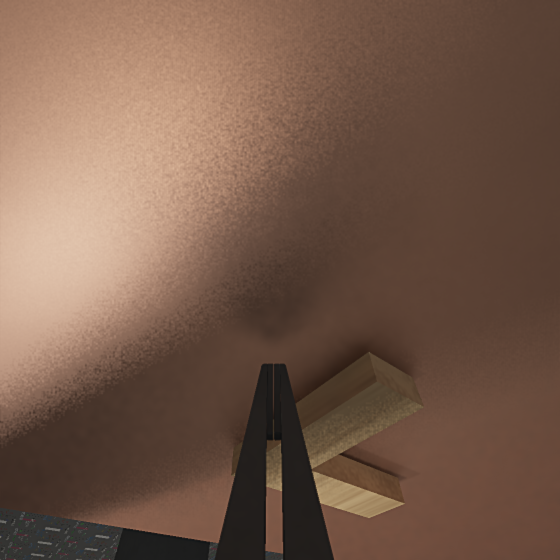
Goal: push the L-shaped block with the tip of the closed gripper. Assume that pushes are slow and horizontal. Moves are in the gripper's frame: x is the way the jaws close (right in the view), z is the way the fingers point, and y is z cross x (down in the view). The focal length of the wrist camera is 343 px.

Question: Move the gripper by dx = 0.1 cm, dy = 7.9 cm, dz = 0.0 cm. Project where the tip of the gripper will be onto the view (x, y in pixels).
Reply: (276, 460)

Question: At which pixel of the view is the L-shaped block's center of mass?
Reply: (327, 455)

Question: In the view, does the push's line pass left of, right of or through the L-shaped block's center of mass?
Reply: Left of it

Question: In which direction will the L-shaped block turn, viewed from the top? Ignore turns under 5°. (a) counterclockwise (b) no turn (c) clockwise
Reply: a

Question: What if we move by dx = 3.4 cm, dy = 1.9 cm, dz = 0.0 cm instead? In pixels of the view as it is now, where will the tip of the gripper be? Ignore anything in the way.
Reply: (352, 395)

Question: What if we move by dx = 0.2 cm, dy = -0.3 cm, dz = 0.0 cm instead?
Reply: (279, 362)

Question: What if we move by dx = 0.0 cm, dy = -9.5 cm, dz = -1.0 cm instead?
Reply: (272, 106)
